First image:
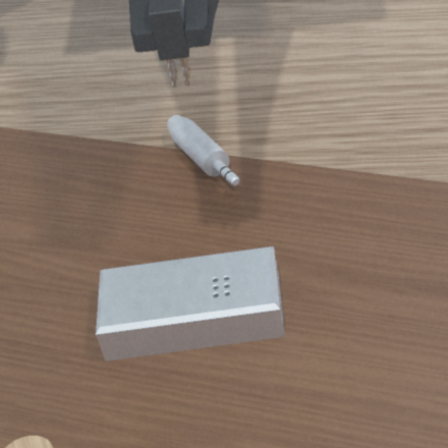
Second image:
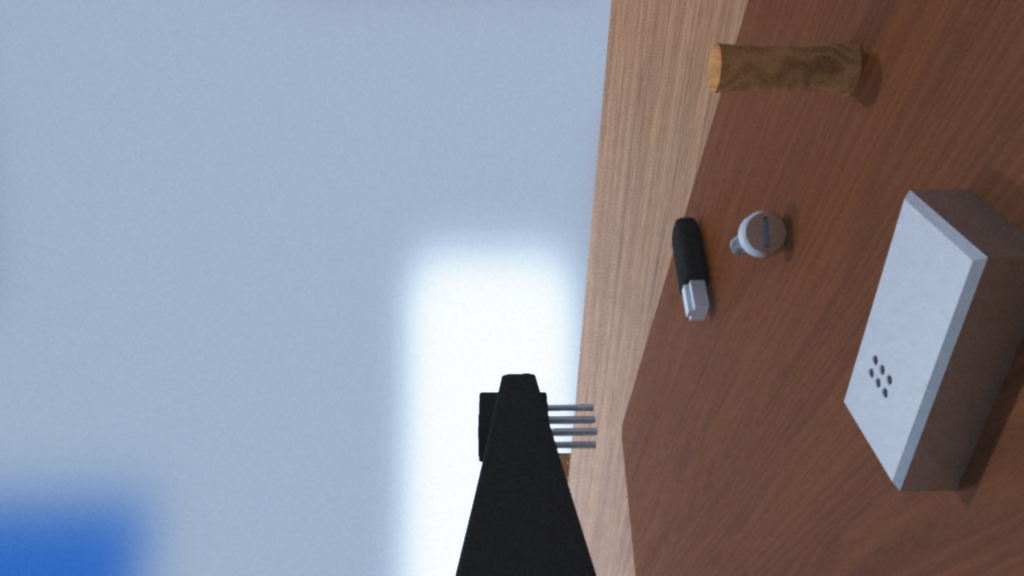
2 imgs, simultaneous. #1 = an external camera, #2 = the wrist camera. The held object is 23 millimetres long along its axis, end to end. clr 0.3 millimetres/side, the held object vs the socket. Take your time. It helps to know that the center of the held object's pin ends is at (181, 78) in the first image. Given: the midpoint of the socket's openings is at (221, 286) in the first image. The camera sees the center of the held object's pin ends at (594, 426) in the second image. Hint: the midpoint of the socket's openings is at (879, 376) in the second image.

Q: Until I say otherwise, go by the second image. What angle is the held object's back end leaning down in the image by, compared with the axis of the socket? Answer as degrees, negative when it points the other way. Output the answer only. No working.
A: 0
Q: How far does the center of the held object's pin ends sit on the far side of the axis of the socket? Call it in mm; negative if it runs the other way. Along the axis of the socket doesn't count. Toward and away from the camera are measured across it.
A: -11.8
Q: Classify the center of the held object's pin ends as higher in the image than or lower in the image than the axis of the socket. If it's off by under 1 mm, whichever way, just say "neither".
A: lower
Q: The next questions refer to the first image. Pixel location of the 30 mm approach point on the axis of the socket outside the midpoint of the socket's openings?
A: (203, 209)
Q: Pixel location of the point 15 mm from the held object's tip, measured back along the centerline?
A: (170, 28)
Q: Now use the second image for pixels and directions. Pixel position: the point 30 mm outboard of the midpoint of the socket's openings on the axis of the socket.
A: (741, 376)
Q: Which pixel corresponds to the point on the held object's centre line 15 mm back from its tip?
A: (518, 426)
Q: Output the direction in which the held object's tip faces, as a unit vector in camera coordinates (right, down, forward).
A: [1.00, 0.00, 0.01]
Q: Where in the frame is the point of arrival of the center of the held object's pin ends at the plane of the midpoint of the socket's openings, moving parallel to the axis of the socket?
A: (912, 424)
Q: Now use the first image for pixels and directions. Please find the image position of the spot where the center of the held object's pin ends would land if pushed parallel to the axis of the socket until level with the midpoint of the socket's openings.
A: (220, 253)
